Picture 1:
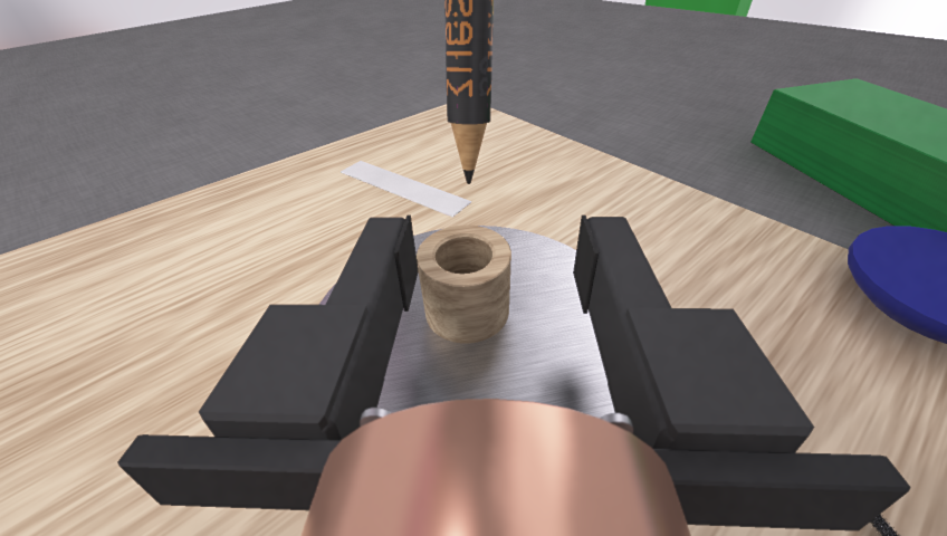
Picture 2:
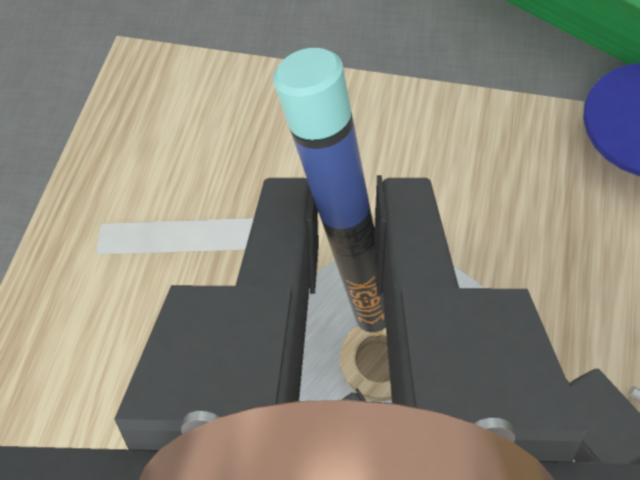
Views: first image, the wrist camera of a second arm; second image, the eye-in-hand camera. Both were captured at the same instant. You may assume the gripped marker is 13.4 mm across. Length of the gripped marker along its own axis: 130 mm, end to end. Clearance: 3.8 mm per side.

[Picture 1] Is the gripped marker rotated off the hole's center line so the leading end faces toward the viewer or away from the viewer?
Toward

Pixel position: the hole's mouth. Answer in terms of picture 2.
(378, 357)

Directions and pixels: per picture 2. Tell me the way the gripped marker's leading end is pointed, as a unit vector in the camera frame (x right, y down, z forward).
[0.20, 0.54, 0.82]

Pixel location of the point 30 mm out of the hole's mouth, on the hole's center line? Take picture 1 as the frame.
(459, 179)

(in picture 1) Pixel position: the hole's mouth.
(463, 252)

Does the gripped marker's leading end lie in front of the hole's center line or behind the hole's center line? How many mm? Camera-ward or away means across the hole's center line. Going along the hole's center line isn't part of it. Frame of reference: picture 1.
5 mm behind

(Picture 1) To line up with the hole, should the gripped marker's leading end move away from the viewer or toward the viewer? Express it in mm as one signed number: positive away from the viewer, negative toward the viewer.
-5

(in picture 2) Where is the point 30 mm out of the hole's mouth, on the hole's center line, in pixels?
(380, 348)

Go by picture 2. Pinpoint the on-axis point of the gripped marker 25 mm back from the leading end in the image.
(371, 309)

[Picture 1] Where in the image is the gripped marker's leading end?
(468, 183)

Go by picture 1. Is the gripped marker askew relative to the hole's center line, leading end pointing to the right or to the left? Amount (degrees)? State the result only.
3 degrees left

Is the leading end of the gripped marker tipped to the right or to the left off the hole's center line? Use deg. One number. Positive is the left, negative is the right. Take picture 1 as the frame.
3

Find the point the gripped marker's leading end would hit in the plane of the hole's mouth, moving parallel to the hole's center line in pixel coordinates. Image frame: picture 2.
(377, 345)

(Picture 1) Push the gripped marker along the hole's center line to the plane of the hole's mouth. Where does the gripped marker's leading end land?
(471, 244)

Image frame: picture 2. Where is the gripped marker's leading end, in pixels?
(378, 336)
